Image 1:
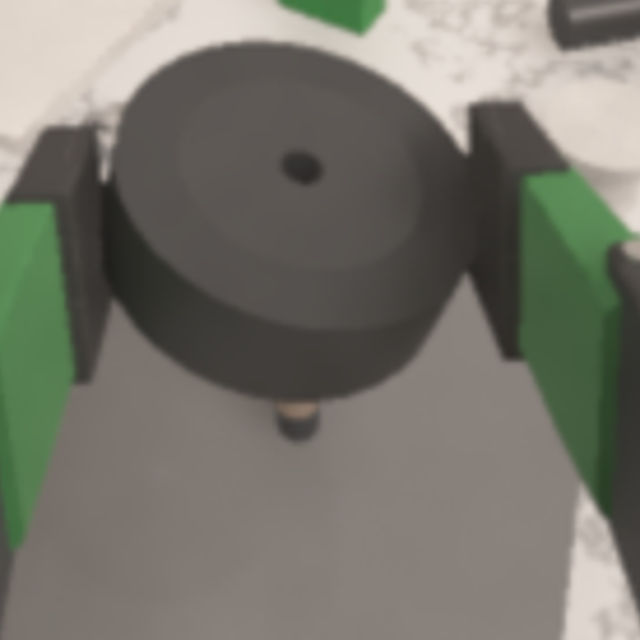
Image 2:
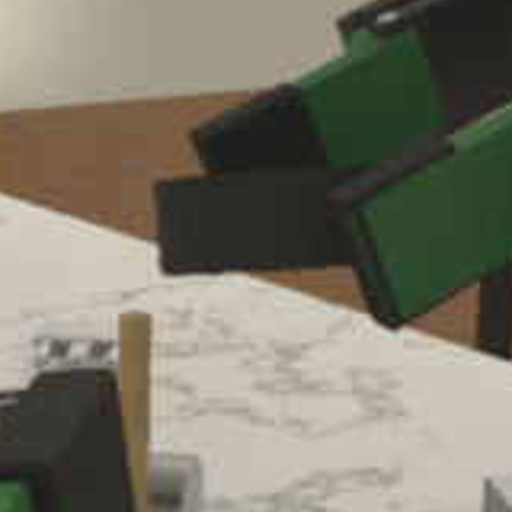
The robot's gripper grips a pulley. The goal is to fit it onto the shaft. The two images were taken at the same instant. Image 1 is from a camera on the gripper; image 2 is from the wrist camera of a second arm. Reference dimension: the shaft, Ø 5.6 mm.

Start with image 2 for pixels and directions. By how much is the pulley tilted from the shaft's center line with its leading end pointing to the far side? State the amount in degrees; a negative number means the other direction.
-15
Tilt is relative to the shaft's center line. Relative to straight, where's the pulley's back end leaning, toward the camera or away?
It's leaning away from the camera.
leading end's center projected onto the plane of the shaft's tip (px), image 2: (295, 303)
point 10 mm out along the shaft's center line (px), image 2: (136, 260)
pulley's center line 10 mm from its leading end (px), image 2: (293, 212)
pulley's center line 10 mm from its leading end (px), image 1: (289, 201)
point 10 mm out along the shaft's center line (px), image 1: (281, 86)
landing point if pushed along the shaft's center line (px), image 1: (274, 277)
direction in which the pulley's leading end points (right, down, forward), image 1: [-0.21, 0.72, 0.66]
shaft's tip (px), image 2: (135, 315)
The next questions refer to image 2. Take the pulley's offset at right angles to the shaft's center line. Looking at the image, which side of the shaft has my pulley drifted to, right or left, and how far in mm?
Right, 28.2 mm
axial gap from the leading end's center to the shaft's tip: 7.0 mm
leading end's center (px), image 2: (296, 267)
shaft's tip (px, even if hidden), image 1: (283, 130)
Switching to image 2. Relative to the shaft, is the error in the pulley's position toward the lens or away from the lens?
Away from the lens
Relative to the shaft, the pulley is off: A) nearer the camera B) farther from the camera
B
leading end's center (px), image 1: (272, 246)
